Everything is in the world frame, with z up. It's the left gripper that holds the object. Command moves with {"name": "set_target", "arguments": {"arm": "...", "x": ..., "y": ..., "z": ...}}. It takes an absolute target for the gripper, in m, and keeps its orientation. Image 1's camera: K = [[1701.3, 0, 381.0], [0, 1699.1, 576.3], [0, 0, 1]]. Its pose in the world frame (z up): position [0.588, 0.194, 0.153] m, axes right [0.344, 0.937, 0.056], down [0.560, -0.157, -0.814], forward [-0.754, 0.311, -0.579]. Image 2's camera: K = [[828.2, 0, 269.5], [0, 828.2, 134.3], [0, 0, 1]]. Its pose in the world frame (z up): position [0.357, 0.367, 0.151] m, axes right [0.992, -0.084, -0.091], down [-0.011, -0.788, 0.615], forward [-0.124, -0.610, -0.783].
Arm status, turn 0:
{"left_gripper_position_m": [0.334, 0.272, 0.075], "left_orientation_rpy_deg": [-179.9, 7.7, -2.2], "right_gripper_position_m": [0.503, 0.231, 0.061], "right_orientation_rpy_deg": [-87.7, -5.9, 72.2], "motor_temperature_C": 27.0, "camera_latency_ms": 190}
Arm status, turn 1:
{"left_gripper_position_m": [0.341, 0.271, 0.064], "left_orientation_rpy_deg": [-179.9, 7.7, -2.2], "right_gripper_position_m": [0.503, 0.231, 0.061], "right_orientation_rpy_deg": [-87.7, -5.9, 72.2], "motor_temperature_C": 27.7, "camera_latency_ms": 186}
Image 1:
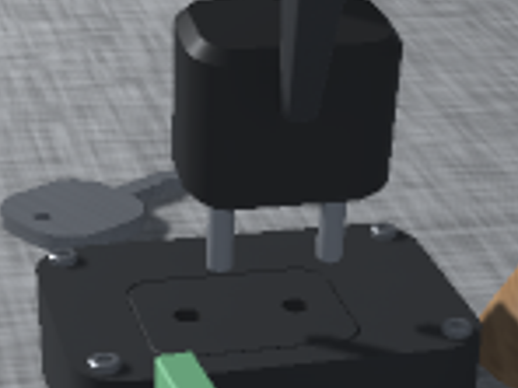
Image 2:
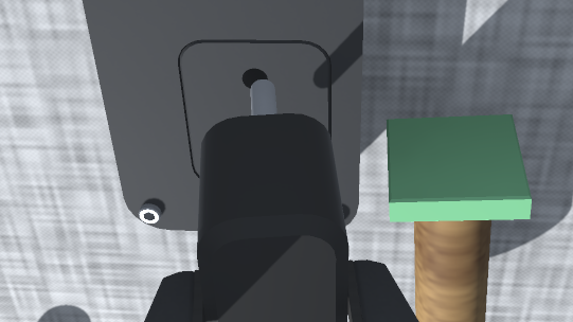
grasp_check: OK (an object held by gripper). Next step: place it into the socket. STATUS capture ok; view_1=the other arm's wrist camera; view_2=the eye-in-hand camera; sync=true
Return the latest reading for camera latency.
186 ms
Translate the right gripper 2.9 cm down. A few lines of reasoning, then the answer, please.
Now at [0.503, 0.231, 0.061]
Move by [0.000, 0.000, -0.029]
x: 0.503 + 0.000 = 0.503
y: 0.231 + 0.000 = 0.231
z: 0.061 - 0.029 = 0.032
So: {"name": "set_target", "arguments": {"arm": "right", "x": 0.503, "y": 0.231, "z": 0.032}}
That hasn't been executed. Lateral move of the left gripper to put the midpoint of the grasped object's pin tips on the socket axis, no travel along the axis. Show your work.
Now at [0.341, 0.271, 0.064]
Move by [-0.003, -0.005, 0.000]
x: 0.341 - 0.003 = 0.338
y: 0.271 - 0.005 = 0.266
z: 0.064 + 0.000 = 0.064
So: {"name": "set_target", "arguments": {"arm": "left", "x": 0.338, "y": 0.266, "z": 0.064}}
